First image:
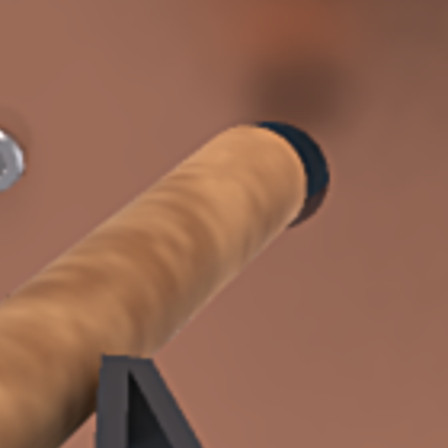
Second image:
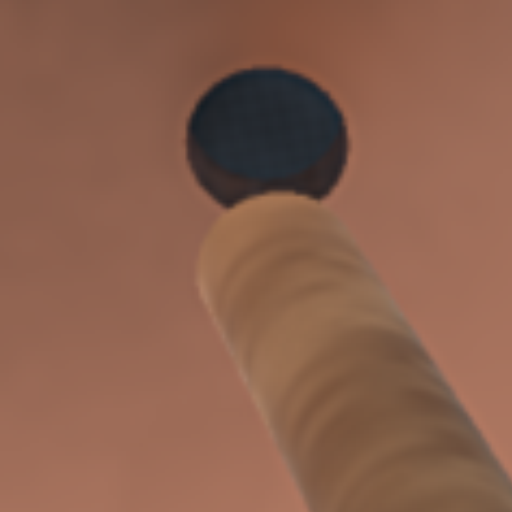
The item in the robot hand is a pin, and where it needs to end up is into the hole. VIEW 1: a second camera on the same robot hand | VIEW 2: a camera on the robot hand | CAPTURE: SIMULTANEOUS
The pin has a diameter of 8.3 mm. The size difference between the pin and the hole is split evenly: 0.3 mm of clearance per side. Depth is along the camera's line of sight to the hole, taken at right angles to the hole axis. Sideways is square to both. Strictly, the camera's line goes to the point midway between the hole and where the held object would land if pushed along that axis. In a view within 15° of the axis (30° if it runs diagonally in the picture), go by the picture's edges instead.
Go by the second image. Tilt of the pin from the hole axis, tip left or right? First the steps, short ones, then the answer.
Tip at (277, 268)
30 mm back along its center line: (405, 491)
If it were straight, that would be at (294, 493)
The difference has a component of 111.1 px right
At about 23.16 px/mm, that's 111.1 / 23.16 = 4.8 mm
Its rear end leans asin(4.8 / 30) = 9° that way, so its tip points left
Final answer: Left
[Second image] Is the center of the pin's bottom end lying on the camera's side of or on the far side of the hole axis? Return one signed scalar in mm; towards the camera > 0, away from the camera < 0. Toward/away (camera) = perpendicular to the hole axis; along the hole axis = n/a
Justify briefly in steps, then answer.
The second image: tip at (277, 268), hole at (267, 143)
The first image: tip at (251, 181), hole at (273, 176)
Let g be the gap along the axis, d the offset away from the second image's camera, and s the offset to the right in the second image
s ≈ 0.0 mm
In the second image it looks 6.5 mm out along the axis: 0.29 g + 0.96 d = 6.5
In the first image it looks 1.0 mm out along the axis: 0.31 g - 0.87 d + 0.38 s = 1.0
Solving: g = 12.0 mm, d = 3.1 mm
Final answer: -3.1
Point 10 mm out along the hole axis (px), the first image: (255, 213)
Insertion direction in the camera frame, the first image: [0.10, -0.32, 0.94]
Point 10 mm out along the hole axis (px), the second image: (271, 199)
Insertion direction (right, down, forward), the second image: [-0.25, -0.38, 0.89]
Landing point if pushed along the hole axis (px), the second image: (272, 197)
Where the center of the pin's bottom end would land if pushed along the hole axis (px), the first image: (273, 137)
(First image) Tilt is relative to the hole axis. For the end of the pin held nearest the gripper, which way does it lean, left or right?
left
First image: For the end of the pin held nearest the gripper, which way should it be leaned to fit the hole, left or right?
right
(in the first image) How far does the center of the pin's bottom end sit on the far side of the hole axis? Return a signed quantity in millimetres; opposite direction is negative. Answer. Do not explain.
-2.8
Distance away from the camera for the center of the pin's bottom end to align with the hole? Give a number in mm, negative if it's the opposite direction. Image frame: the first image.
2.8
